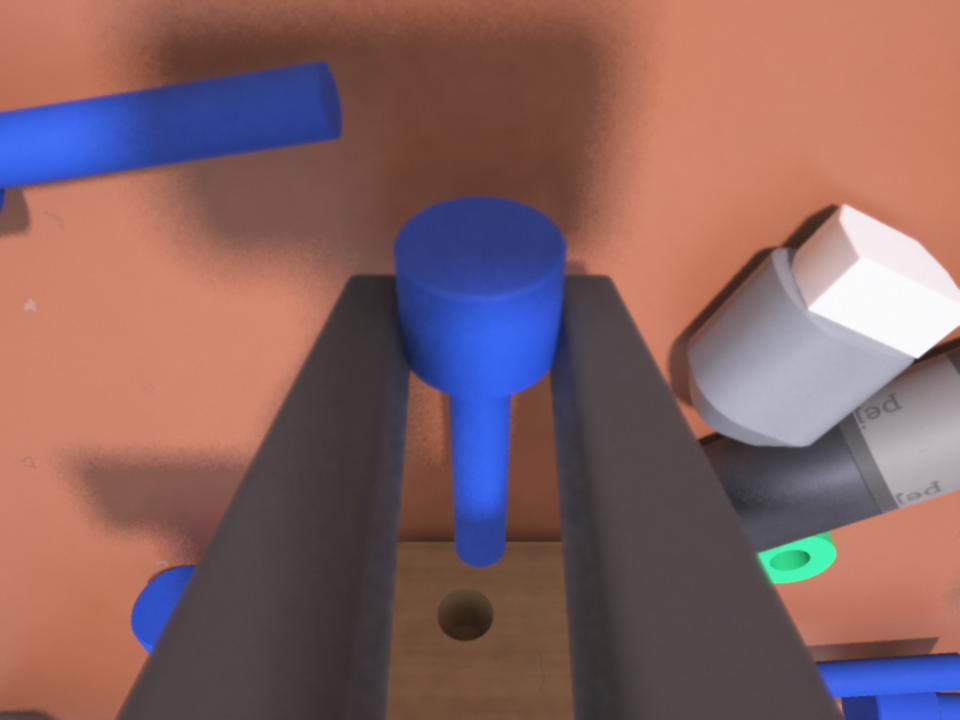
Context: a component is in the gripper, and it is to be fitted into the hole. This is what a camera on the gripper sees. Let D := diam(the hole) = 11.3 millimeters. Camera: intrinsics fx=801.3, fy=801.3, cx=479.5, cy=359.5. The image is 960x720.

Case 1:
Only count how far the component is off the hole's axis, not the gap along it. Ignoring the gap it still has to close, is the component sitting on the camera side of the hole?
Yes
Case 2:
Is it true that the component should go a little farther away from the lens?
Yes
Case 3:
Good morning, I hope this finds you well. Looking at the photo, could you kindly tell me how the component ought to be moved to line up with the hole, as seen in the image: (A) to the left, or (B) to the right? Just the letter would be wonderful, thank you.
A
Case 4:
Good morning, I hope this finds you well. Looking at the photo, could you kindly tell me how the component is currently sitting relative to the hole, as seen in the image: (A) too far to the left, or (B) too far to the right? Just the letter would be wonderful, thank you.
B
